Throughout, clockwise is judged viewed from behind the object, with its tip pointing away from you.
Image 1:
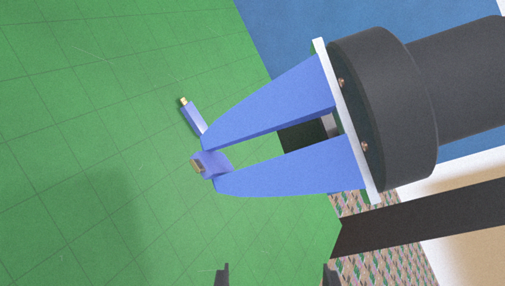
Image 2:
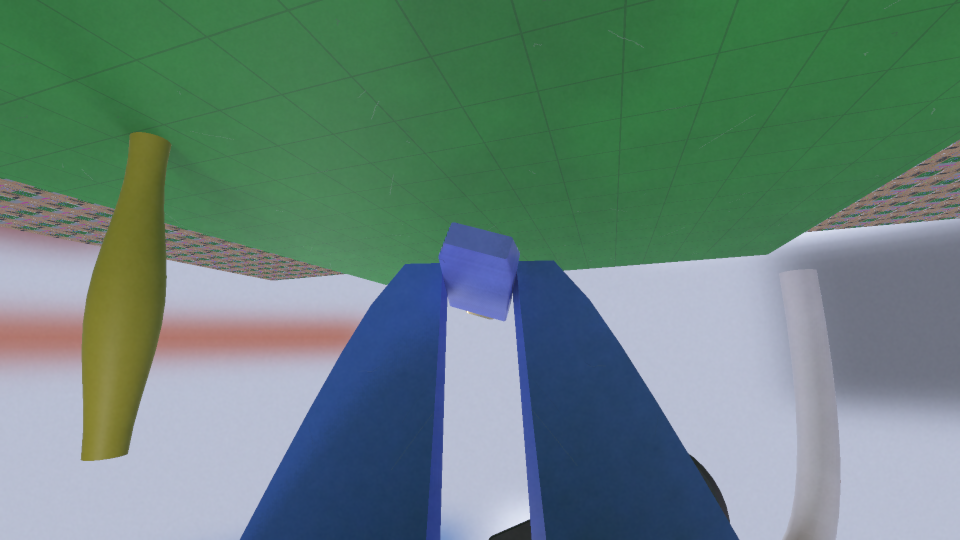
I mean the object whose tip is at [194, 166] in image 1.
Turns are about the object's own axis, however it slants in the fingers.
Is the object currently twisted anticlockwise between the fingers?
No
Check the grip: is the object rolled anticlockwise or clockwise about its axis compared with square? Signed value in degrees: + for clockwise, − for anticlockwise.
+17.8
